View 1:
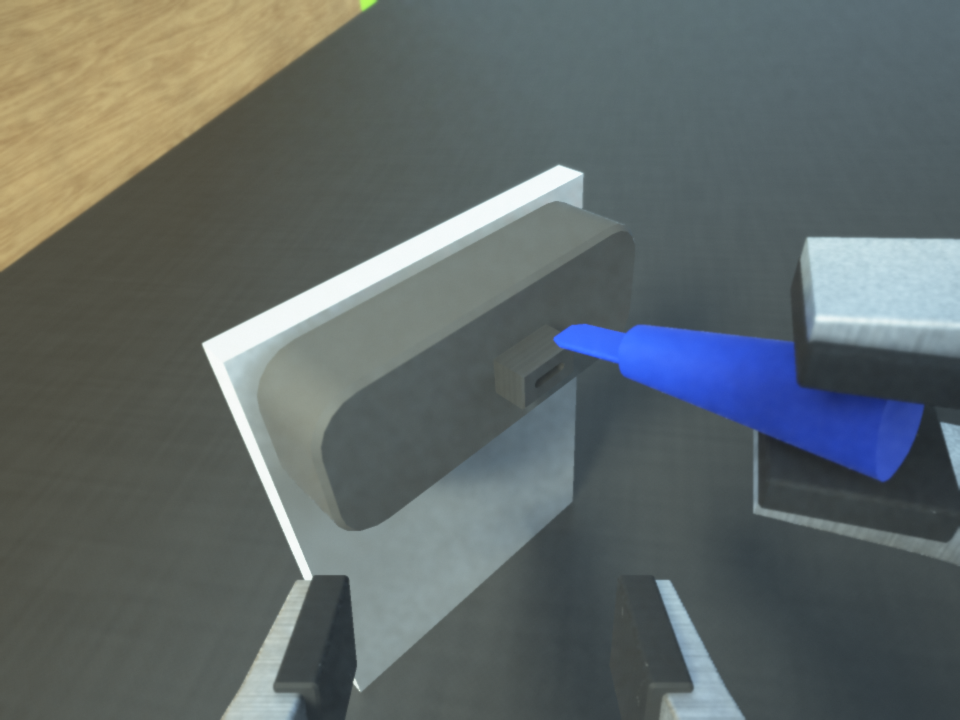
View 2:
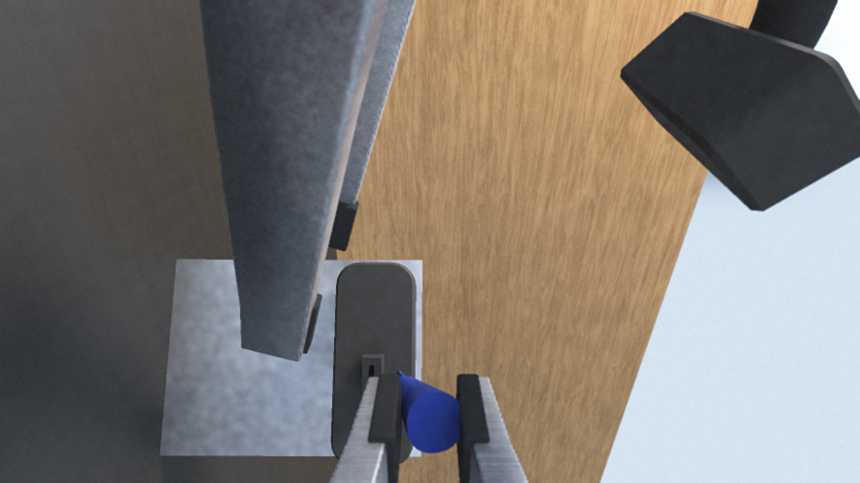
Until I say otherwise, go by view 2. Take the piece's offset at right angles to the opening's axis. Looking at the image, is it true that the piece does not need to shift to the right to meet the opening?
Yes
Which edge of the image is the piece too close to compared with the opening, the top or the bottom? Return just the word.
bottom
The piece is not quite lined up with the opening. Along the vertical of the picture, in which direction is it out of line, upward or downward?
Downward
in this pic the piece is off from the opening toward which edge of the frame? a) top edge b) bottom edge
b
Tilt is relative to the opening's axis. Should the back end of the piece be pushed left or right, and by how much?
Left, 15°
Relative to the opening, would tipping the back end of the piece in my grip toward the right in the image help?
No
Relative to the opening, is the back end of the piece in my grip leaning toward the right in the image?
Yes
